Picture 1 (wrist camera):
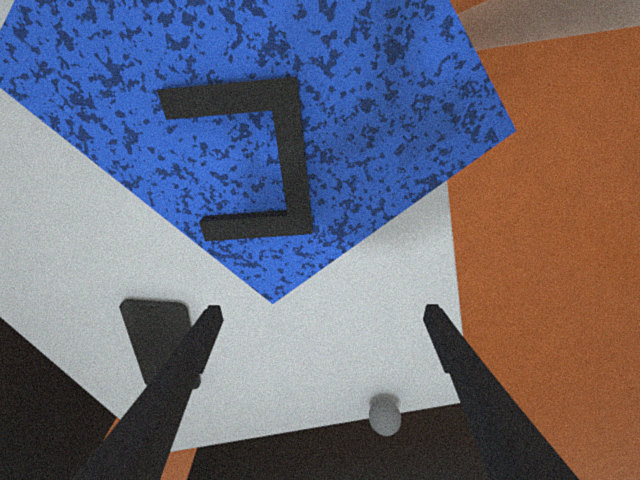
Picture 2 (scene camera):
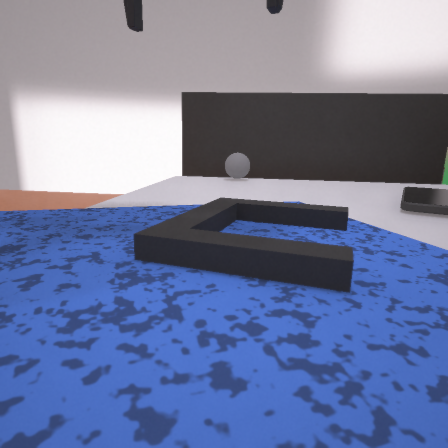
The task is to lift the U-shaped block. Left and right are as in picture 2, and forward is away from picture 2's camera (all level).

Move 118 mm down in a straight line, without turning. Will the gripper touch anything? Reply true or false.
false
